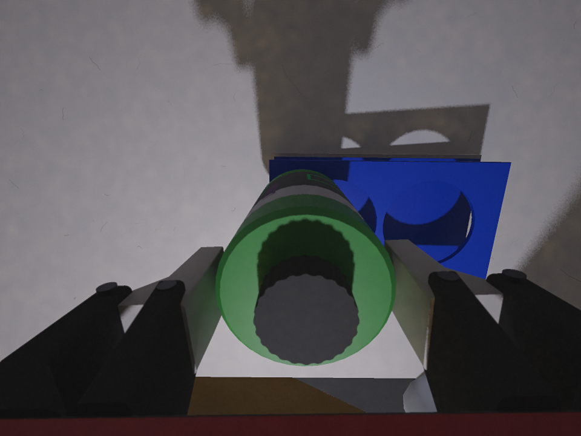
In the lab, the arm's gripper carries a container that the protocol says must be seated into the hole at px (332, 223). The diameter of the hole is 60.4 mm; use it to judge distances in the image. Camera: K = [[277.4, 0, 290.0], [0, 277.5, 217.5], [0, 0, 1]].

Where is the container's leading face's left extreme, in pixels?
(261, 220)

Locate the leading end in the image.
(301, 213)

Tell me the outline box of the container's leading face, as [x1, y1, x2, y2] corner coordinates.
[260, 172, 343, 251]

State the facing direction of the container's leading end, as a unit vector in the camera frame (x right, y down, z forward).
[0.03, -0.28, 0.96]

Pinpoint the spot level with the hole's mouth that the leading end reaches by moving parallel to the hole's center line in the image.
(301, 209)

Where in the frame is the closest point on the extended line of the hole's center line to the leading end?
(333, 228)

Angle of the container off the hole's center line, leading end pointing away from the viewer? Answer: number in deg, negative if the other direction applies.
-1

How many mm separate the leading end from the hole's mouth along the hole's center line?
11.0 mm

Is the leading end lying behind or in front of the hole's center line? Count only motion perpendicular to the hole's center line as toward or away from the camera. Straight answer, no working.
In front

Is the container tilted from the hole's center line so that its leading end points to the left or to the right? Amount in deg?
Left, 1°

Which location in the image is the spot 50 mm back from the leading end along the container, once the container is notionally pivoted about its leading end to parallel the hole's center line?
(300, 241)

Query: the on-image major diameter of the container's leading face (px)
83 px

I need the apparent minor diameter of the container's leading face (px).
79 px
